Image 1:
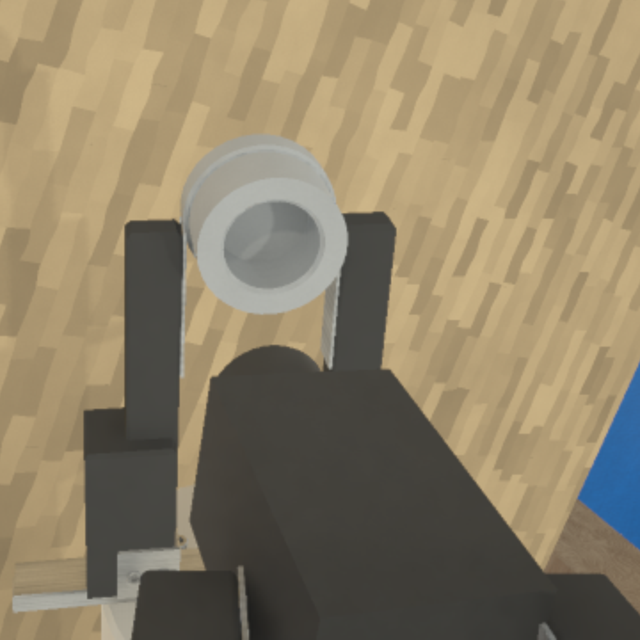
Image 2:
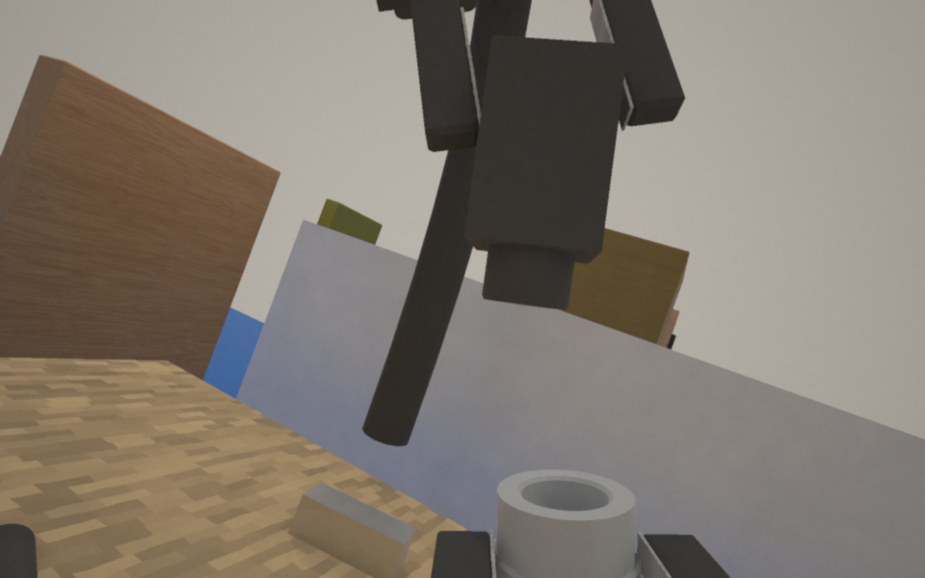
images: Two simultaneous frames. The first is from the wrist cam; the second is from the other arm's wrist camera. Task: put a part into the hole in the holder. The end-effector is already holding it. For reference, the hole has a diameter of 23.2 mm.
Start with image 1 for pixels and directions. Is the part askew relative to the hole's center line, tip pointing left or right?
left
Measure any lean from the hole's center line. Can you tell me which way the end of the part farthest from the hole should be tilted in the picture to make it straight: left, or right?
Left
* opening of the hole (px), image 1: (272, 247)
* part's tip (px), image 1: (264, 396)
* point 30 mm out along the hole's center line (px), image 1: (301, 317)
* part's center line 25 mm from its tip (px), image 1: (311, 486)
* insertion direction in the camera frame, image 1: [-0.14, -0.34, 0.93]
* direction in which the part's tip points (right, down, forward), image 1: [-0.26, -0.32, 0.91]
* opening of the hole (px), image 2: (564, 491)
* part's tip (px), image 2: (524, 304)
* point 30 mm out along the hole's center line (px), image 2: (565, 379)
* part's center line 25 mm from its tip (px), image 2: (536, 210)
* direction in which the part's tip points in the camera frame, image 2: [-0.14, 0.99, -0.03]
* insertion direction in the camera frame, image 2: [-0.01, 1.00, -0.01]
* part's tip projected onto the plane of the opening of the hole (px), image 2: (523, 496)
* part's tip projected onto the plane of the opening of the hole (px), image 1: (224, 263)
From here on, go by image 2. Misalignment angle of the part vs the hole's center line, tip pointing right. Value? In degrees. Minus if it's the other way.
-7
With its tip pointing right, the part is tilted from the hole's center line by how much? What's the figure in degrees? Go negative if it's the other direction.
-7
